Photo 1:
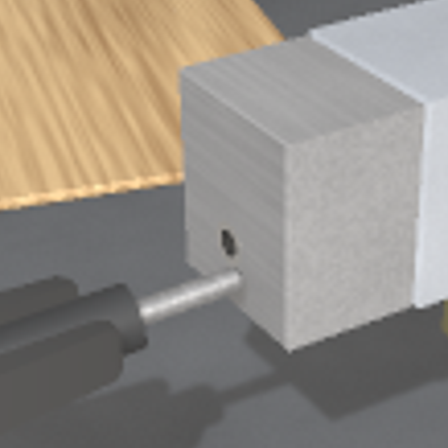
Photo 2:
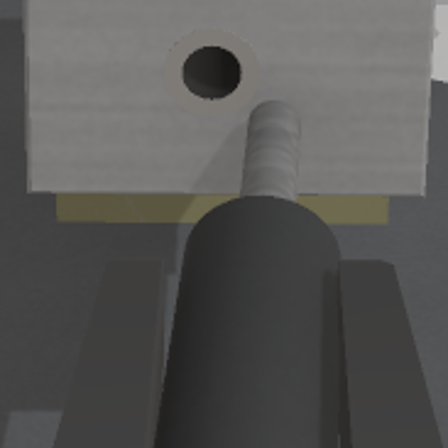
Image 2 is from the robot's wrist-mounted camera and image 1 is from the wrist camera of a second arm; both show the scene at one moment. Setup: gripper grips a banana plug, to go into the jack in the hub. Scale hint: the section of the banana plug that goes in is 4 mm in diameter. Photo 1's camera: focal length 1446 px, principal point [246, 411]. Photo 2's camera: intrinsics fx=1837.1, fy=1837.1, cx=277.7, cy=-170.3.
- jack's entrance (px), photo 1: [228, 243]
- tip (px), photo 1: [239, 277]
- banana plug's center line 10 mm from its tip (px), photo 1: [180, 298]
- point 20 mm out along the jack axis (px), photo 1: [113, 280]
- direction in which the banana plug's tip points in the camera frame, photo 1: [0.88, -0.35, 0.32]
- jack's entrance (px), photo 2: [211, 72]
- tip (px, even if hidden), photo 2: [275, 119]
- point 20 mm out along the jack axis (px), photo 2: [208, 207]
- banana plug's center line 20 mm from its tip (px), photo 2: [260, 280]
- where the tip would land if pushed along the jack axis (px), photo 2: [274, 112]
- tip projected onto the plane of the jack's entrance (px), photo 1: [245, 275]
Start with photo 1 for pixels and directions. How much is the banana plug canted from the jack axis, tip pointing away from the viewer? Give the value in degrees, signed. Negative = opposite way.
-6
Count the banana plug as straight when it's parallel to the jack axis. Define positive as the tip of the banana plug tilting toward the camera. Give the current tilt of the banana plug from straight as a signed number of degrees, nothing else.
6
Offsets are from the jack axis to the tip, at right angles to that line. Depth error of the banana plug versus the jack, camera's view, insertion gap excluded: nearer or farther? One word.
nearer
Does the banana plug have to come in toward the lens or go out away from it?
out
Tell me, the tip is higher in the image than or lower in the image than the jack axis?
lower
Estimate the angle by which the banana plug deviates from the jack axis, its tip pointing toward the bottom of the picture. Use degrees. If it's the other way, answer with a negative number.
-1
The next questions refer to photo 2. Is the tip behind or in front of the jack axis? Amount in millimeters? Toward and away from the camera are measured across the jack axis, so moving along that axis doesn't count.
3.4 mm behind
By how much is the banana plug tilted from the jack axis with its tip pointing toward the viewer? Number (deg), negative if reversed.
+4
